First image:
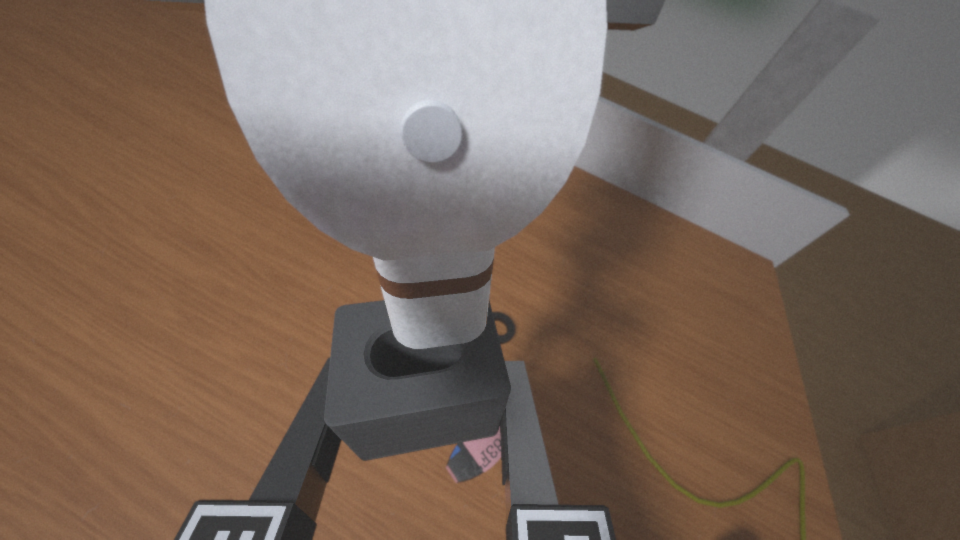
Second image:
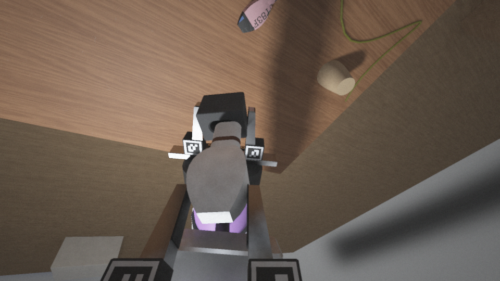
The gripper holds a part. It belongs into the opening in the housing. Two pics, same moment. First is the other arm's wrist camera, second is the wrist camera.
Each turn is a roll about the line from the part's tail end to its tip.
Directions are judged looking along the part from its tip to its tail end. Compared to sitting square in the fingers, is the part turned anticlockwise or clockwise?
Clockwise
